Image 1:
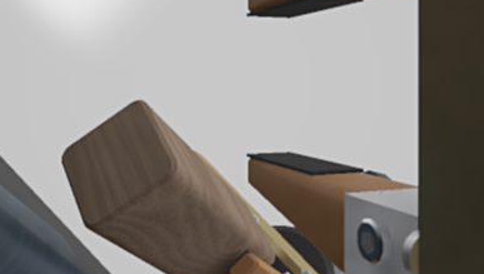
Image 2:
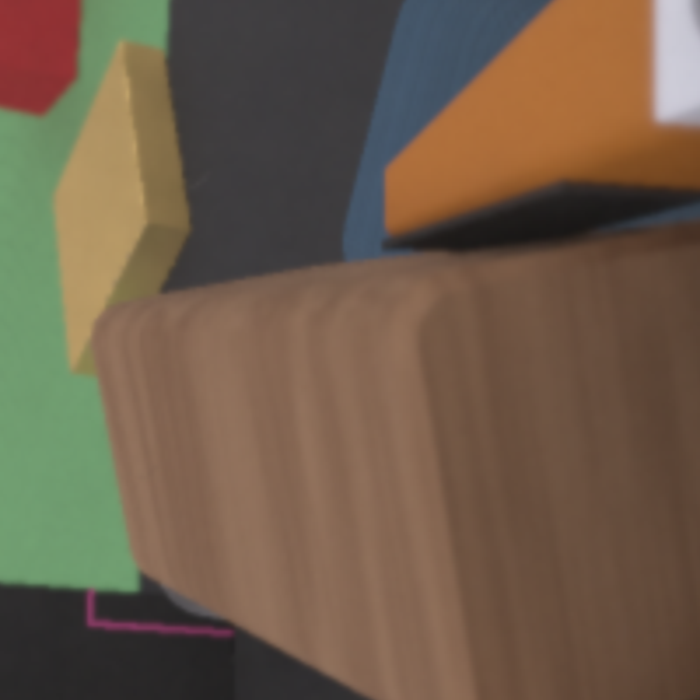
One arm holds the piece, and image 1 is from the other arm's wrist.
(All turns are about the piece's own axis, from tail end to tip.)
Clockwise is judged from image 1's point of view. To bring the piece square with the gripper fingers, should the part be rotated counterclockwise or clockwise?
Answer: Counterclockwise
